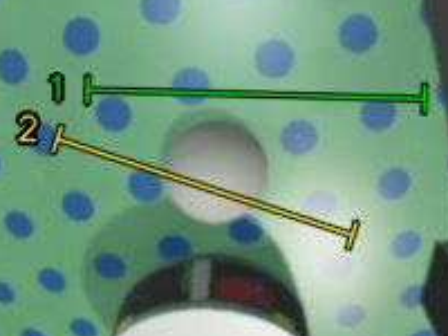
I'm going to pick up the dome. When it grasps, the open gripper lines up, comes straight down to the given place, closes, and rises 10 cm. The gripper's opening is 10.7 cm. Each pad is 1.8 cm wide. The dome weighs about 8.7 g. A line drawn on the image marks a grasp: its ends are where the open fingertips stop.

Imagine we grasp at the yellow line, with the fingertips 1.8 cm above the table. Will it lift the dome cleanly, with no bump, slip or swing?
No.
